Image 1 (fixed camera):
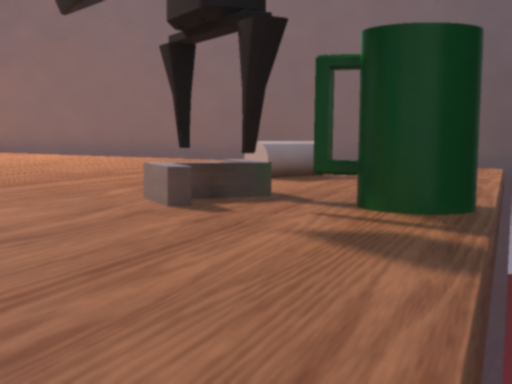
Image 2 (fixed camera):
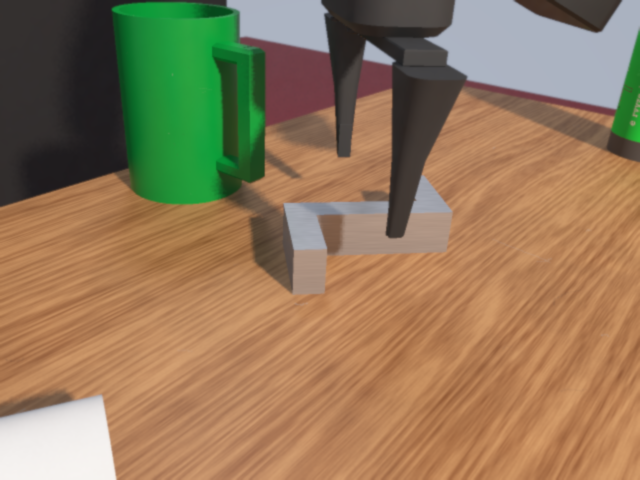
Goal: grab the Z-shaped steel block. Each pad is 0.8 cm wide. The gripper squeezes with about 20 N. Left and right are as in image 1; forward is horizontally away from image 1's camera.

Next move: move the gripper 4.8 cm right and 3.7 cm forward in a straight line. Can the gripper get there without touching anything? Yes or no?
No
